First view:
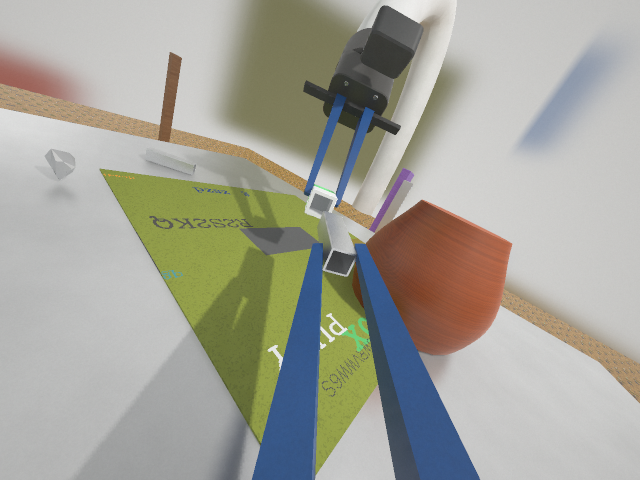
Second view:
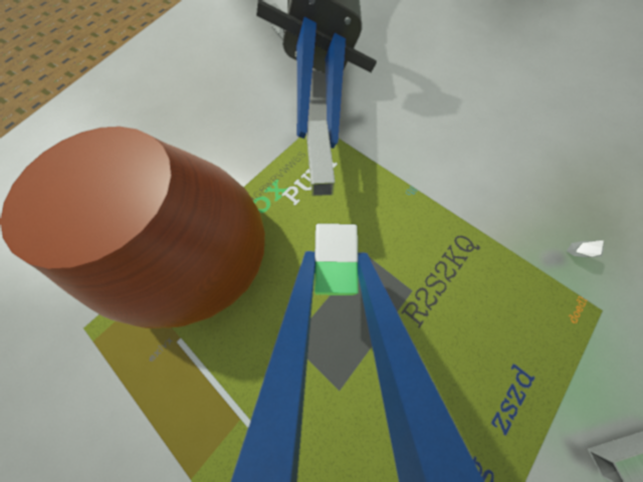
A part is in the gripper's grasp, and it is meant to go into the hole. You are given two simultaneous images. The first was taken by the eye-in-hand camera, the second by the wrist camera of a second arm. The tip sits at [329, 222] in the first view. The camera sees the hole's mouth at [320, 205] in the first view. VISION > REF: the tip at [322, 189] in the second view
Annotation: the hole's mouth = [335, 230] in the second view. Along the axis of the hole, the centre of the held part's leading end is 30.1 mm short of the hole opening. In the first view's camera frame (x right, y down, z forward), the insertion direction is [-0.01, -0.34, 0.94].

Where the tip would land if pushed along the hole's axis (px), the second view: [321, 232]
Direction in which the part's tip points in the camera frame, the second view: [0.08, 0.92, -0.38]
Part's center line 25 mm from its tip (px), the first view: [333, 237]
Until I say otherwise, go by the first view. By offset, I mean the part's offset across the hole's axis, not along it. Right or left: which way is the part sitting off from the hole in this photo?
right
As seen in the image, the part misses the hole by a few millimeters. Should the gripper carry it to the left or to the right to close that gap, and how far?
To the left, 6 mm
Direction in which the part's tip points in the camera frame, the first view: [-0.07, -0.47, 0.88]
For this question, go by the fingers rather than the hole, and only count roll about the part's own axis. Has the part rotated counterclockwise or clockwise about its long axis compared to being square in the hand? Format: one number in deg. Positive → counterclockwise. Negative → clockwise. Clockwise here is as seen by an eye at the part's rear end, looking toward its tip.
-21
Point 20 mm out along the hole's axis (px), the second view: [335, 201]
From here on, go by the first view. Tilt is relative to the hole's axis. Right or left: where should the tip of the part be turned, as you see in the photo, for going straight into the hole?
right
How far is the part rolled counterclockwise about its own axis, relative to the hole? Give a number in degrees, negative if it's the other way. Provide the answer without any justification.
2
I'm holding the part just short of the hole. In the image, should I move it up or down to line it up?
up
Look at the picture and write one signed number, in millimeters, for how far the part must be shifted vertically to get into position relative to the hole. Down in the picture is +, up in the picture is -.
-7 mm
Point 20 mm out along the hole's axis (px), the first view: [321, 210]
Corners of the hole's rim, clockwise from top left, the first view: [315, 193], [333, 200], [325, 217], [308, 211]
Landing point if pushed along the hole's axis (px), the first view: [327, 213]
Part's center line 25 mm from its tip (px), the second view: [319, 160]
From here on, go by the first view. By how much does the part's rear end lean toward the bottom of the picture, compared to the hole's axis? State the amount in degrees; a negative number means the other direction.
8
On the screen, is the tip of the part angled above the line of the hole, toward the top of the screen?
Yes
